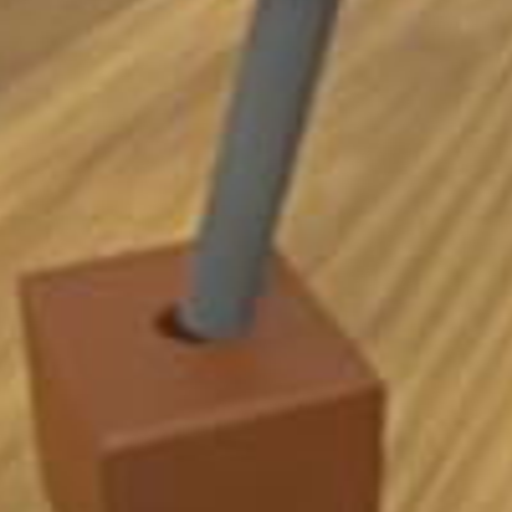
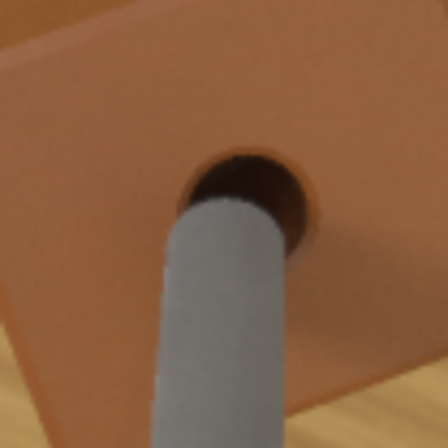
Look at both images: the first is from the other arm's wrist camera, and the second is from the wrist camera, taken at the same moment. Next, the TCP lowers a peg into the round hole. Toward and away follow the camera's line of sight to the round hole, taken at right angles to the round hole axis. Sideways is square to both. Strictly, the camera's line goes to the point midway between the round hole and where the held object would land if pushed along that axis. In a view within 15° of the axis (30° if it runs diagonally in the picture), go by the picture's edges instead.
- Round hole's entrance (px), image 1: (195, 318)
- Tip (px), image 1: (214, 316)
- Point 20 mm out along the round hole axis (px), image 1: (189, 160)
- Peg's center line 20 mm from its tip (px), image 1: (252, 171)
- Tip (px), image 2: (225, 252)
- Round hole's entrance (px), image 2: (248, 216)
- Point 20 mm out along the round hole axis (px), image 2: (281, 290)
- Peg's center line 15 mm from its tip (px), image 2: (221, 358)
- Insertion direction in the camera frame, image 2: [-0.16, -0.19, 0.97]
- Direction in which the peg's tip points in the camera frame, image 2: [-0.04, -0.41, 0.91]
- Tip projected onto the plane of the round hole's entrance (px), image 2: (223, 248)
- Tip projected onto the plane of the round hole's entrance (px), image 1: (215, 325)

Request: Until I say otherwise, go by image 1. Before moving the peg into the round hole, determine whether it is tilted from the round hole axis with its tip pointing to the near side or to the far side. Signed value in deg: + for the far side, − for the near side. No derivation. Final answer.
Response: 7

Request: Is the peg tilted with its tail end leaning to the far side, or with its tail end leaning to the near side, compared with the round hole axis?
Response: Near side

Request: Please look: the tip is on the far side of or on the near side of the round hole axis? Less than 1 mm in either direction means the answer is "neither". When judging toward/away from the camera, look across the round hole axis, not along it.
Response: Near side

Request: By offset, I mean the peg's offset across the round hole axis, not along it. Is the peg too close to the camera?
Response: Yes.

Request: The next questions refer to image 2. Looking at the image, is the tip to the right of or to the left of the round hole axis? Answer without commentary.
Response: Left
